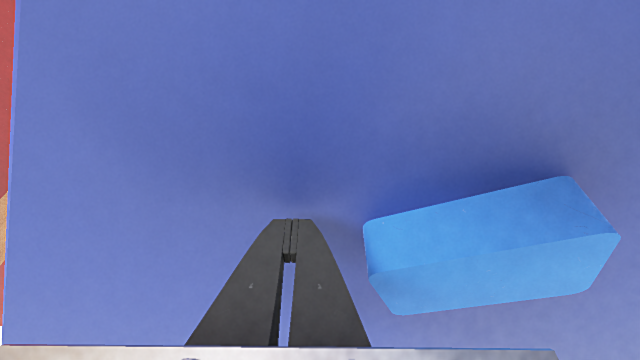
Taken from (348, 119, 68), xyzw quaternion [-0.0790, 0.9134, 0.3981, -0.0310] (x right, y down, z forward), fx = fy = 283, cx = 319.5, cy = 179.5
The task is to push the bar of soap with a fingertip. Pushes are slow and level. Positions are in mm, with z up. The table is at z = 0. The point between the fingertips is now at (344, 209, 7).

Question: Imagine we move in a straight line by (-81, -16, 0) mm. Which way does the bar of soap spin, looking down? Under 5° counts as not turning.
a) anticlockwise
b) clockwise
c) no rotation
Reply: b

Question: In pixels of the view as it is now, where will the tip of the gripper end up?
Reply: (514, 222)

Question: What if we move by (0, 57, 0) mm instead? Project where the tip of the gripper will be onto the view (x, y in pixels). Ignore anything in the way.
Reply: (282, 284)

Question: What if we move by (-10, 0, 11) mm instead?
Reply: (319, 253)
